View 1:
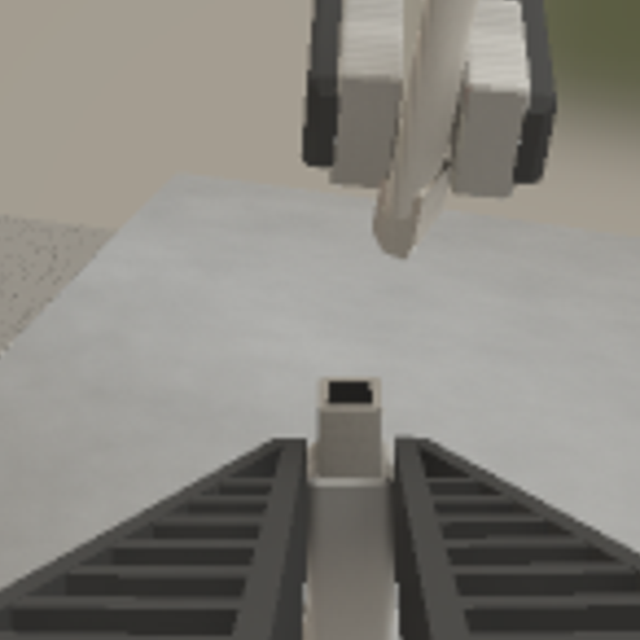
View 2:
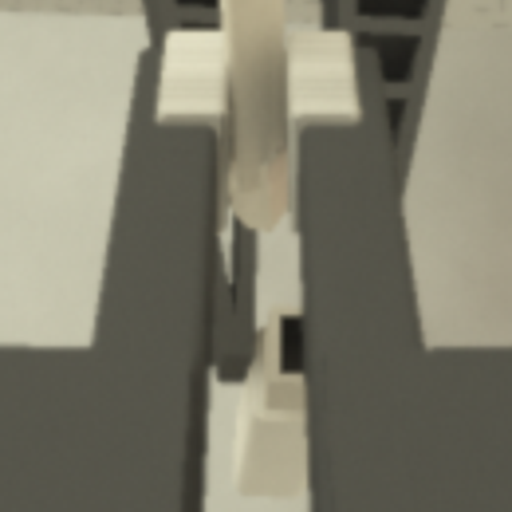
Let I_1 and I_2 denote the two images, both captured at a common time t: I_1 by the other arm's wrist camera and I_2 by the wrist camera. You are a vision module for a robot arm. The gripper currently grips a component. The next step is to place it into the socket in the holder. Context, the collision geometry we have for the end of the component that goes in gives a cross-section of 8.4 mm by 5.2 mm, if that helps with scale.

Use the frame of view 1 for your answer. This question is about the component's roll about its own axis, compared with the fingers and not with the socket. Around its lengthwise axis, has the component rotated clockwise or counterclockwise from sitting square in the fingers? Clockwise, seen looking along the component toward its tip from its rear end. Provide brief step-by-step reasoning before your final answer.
Across its tip, its midline runs from (391, 242) to (413, 251)
Square in the fingers, that would run from (390, 245) to (414, 248)
So it's rolled about 25° clockwise
Answer: Clockwise
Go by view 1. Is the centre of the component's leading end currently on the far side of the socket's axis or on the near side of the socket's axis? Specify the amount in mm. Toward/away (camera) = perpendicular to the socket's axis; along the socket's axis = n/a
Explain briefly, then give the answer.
View 1: tip at (402, 246), socket at (349, 392)
View 2: tip at (267, 219), socket at (299, 344)
Let g be the gap along the axis, d the offset away from view 1's camera, and s the offset to the right in view 1
s ≈ 6.3 mm
In view 1 it looks 16.9 mm out along the axis: 0.94 g + 0.35 d - 0.01 s = 16.9
In view 2 it looks 13.4 mm out along the axis: 0.44 g - 0.88 d - 0.19 s = 13.4
Solving: g = 20.4 mm, d = -6.4 mm
Answer: 6.4 mm to the near side
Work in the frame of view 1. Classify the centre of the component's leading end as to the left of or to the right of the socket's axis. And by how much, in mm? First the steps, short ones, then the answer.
Tip at (402, 246), socket at (349, 392)
Gap along the axis ≈ 20.5 mm
Pushed straight in, it lands at (401, 411)
Its miss has a component of 51.3 px right
Scale that way ≈ 8.2 px/mm
Offset = 51.3 / 8.2 = 6.3 mm
Answer: 6.3 mm right
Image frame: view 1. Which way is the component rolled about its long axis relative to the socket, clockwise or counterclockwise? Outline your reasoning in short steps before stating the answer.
Across its tip, its midline runs from (391, 242) to (413, 251)
Matched to the socket, that would run from (390, 245) to (414, 248)
So it's rolled about 25° clockwise
Answer: Clockwise
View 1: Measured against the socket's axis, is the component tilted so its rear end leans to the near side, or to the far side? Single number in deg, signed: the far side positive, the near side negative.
-23
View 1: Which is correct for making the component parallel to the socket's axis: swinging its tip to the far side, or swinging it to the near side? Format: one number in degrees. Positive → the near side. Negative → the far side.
23
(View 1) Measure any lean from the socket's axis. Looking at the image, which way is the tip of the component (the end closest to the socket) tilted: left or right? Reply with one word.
left
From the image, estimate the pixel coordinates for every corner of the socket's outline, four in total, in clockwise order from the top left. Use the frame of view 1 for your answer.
(328, 381), (371, 381), (372, 405), (327, 405)
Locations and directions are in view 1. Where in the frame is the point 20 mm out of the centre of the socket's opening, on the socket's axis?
(349, 236)
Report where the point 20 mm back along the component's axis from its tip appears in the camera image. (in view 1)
(430, 103)
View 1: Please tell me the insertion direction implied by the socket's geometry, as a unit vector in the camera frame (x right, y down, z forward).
[0.00, 0.95, 0.30]
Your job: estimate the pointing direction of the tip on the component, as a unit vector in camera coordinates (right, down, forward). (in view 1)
[-0.14, 0.74, 0.65]
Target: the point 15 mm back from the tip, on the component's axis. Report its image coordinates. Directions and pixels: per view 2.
(260, 113)
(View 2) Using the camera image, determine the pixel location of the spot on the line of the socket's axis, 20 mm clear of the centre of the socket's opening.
(318, 272)
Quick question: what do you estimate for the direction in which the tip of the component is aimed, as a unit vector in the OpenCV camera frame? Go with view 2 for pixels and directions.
[0.07, 0.89, 0.44]
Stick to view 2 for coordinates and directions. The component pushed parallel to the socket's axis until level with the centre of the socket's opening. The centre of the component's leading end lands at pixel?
(253, 297)
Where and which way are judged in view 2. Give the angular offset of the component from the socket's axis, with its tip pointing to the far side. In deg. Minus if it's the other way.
-22
